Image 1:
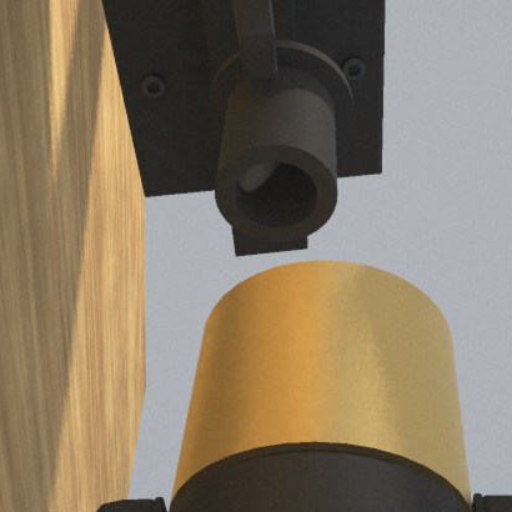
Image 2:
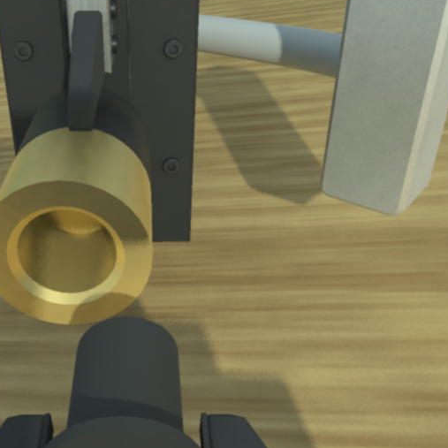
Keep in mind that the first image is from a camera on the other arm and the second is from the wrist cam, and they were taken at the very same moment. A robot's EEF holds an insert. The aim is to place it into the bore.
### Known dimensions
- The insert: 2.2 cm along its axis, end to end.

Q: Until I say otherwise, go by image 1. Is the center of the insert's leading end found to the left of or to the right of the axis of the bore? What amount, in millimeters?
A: Left, 7.8 mm
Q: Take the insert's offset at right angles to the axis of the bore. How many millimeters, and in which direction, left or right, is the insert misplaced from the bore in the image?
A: 7.8 mm, left
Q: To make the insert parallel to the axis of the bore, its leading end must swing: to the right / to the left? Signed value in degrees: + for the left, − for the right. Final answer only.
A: +2
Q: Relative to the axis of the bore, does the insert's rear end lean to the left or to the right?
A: Left
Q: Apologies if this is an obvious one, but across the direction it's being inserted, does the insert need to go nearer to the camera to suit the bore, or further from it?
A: further
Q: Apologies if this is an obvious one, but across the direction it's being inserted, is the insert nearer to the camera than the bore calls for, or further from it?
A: nearer
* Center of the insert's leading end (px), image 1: (276, 195)
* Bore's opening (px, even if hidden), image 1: (327, 352)
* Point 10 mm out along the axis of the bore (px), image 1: (329, 293)
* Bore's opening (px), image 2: (65, 258)
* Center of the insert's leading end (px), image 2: (127, 354)
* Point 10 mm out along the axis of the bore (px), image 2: (58, 293)
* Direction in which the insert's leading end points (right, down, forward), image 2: [0.01, -0.55, 0.84]
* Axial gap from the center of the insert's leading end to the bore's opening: 16.6 mm
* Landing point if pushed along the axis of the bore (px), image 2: (130, 288)
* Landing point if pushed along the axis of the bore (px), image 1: (264, 287)
